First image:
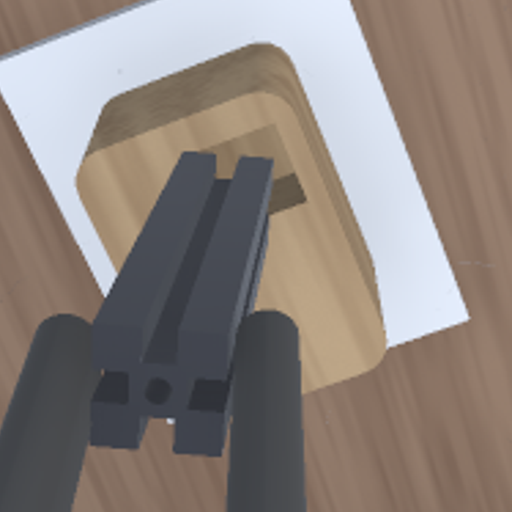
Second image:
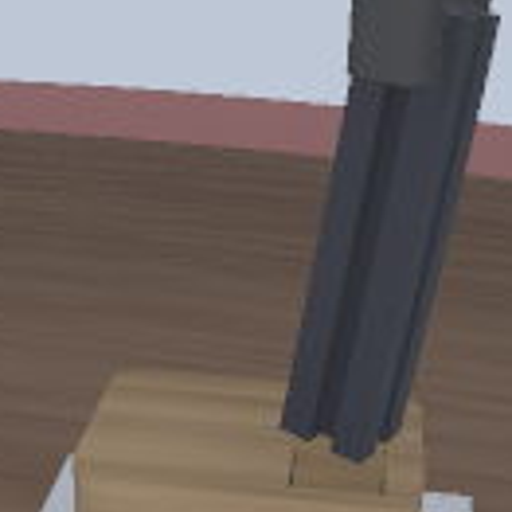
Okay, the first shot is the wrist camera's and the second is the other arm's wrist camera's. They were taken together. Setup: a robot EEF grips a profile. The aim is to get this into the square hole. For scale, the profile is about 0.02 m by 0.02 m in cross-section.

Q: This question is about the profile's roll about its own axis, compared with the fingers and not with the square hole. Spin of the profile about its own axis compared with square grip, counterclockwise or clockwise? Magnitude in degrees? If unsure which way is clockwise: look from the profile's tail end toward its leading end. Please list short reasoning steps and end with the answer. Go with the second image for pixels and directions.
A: Across its leading end, its midline runs from [301, 413] to [380, 448]
Square in the fingers, that would run from [299, 415] to [381, 447]
So it's rolled about 5° clockwise
So: 5° clockwise

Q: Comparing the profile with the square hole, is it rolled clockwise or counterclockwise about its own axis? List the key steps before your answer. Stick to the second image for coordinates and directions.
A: Across its leading end, its midline runs from [301, 413] to [380, 448]
Matched to the square hole, that would run from [295, 421] to [384, 440]
So it's rolled about 25° clockwise
So: Clockwise

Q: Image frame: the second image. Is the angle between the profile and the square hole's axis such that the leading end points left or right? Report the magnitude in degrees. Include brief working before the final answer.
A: Leading end at [340, 430]
50 mm back along its center line: [389, 216]
If it were straight, that would be at [360, 214]
The difference has a component of 29.6 px right
At about 4.97 px/mm, that's 29.6 / 4.97 = 6.0 mm
Its tail end leans asin(6.0 / 50) = 7° that way, so its leading end points left
So: 7° left

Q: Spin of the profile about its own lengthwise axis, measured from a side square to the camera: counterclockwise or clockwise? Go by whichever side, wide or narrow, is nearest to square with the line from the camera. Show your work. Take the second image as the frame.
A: Across its leading end, its midline runs from [301, 413] to [380, 448]
Square to the camera, that would run from [296, 420] to [384, 441]
So it's rolled about 22° clockwise
So: Clockwise

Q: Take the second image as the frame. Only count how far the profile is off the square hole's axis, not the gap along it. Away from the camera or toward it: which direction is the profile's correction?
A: Toward the camera.

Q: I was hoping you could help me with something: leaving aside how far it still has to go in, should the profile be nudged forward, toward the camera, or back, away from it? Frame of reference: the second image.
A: forward

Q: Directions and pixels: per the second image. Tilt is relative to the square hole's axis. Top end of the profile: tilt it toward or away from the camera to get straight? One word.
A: toward

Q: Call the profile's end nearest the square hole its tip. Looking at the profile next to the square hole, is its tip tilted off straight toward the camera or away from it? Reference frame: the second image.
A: Its tip is tilted off toward the camera.

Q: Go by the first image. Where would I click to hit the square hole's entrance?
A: [249, 178]

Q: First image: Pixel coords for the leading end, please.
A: [225, 198]

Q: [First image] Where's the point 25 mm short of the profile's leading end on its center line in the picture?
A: [212, 235]

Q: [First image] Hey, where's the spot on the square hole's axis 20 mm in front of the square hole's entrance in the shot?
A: [247, 214]

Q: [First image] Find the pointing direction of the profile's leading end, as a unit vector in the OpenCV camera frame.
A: [0.04, -0.29, 0.96]

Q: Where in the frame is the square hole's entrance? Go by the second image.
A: [338, 466]

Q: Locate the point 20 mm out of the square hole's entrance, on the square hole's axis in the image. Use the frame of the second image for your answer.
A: [346, 384]

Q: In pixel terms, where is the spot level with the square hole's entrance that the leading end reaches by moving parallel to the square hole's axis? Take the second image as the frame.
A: [338, 452]

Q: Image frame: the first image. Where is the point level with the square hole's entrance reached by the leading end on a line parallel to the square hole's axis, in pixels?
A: [226, 188]

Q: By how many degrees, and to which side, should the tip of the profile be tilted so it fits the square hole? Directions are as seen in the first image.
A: 4° to the left
